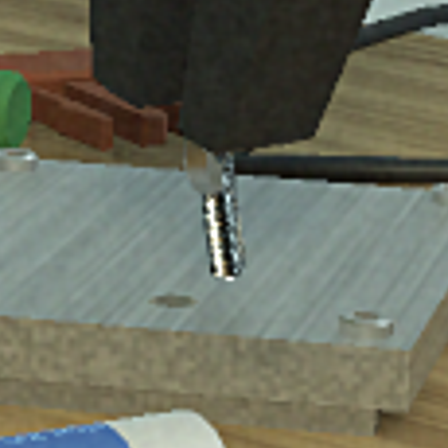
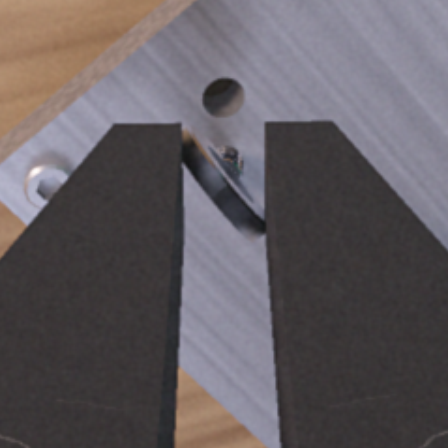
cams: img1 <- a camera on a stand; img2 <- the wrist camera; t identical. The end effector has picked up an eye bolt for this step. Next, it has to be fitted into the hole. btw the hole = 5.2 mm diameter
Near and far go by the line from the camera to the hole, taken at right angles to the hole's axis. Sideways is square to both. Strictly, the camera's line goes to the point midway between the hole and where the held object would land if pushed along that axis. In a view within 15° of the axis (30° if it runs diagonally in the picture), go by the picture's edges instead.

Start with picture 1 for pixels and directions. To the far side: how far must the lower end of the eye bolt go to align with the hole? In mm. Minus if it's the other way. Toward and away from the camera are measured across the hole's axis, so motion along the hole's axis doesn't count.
-4.4
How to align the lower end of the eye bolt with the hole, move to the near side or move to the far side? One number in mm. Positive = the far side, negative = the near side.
-4.4
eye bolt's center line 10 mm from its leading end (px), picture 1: (218, 193)
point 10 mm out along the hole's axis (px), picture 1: (177, 207)
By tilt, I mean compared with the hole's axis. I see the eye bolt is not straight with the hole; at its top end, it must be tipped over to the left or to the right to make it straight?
It must be tipped to the right.
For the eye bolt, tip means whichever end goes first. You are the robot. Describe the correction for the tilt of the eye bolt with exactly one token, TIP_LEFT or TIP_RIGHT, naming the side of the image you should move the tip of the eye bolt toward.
TIP_LEFT
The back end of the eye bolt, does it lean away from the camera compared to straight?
No
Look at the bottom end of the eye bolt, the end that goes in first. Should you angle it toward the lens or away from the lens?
toward
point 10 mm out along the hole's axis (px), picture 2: (242, 135)
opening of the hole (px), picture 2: (223, 97)
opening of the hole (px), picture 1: (173, 301)
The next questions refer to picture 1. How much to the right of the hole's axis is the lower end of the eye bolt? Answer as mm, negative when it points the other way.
5.6
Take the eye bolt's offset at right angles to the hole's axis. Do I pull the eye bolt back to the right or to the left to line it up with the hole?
left
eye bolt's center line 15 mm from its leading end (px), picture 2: (222, 178)
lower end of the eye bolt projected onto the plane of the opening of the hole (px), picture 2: (222, 152)
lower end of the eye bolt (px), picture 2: (226, 162)
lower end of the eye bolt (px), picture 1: (228, 269)
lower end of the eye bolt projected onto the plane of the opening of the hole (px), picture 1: (227, 292)
